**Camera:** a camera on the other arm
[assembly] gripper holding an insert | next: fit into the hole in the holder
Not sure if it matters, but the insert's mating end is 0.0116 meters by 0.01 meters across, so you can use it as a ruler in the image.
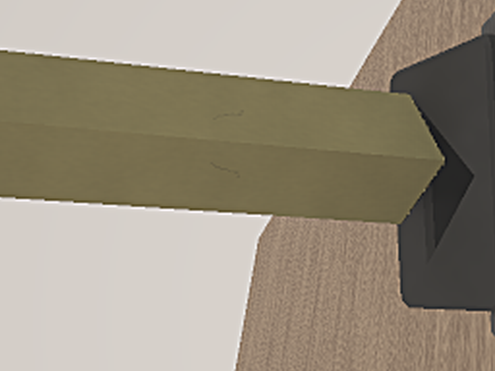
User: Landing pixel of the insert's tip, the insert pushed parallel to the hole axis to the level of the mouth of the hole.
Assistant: (428, 160)

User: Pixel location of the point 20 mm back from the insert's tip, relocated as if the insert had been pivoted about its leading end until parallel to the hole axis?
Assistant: (190, 164)

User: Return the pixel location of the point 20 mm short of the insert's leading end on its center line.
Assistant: (190, 139)

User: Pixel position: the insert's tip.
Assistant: (421, 160)

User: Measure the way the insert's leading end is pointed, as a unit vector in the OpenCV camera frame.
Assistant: [0.91, 0.03, 0.42]

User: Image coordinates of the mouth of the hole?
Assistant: (438, 182)

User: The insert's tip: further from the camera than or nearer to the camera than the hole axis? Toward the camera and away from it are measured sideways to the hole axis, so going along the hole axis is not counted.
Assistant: Further

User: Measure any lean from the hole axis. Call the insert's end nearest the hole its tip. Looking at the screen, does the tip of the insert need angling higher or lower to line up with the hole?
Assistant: Higher

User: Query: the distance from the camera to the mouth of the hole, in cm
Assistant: 12.1 cm

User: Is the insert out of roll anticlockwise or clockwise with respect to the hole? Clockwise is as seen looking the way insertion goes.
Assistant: Clockwise

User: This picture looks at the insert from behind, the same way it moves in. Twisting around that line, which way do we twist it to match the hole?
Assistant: Counterclockwise.

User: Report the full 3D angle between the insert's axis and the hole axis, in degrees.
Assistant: 6
